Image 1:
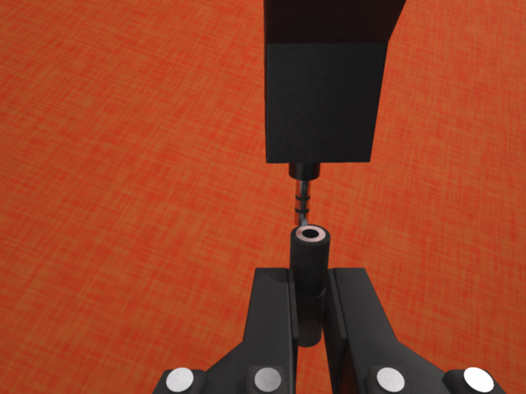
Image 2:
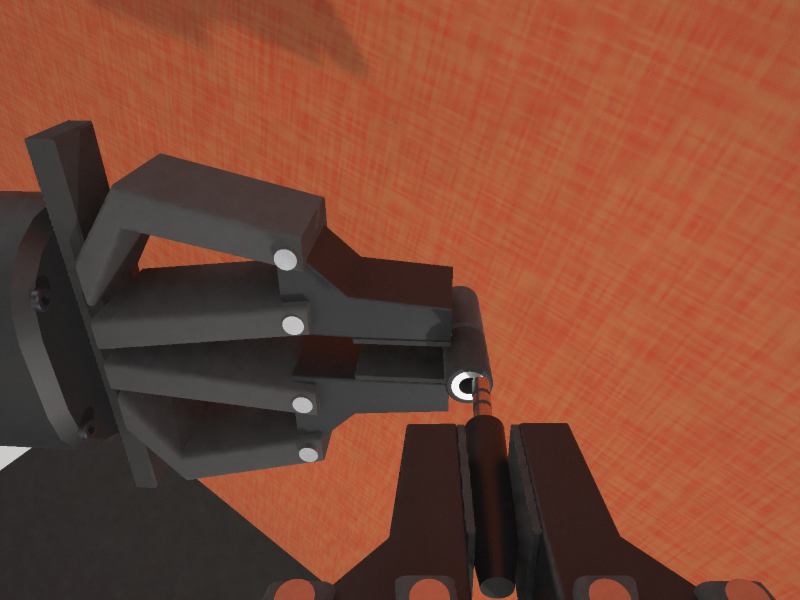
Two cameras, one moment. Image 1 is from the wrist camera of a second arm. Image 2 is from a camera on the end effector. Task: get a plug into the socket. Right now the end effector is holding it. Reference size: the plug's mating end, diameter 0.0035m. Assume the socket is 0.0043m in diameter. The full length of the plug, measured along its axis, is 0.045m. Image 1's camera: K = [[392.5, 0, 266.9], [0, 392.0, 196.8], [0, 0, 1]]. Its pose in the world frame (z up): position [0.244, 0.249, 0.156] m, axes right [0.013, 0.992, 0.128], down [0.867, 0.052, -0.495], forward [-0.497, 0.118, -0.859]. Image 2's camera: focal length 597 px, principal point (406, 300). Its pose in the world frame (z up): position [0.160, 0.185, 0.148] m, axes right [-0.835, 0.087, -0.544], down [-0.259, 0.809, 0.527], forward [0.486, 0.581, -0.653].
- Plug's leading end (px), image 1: (301, 224)
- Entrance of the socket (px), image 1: (310, 233)
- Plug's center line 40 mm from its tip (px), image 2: (494, 555)
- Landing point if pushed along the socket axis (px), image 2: (479, 377)
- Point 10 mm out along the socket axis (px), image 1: (312, 197)
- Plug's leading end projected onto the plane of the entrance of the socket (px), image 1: (300, 229)

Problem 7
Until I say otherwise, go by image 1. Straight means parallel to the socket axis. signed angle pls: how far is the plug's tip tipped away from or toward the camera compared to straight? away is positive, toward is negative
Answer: +2.3°

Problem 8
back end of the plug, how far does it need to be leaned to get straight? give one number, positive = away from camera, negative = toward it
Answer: +2.3°
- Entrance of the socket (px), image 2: (469, 385)

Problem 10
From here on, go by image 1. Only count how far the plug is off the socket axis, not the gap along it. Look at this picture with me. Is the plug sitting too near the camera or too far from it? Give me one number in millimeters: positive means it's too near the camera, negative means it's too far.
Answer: -1.7 mm
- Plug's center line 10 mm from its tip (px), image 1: (303, 189)
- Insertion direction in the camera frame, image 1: [0.00, 0.89, 0.46]
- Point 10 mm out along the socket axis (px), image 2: (473, 418)
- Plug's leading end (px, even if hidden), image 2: (480, 381)

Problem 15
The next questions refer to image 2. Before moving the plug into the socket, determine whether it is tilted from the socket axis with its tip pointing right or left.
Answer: Right

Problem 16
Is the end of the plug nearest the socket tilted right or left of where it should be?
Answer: right
